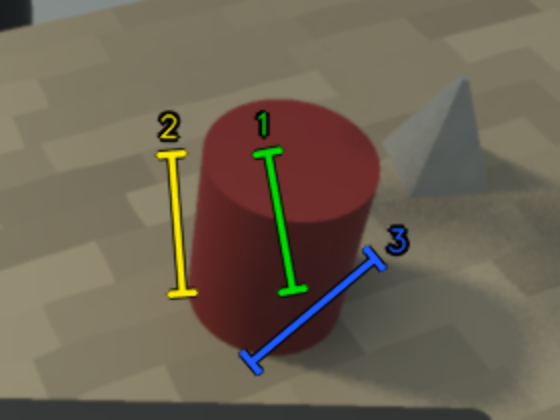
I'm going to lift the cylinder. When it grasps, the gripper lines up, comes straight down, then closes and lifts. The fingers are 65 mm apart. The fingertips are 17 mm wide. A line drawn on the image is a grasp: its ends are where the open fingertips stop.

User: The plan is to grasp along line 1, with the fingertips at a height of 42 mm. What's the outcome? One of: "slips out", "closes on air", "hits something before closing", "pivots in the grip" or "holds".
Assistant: holds
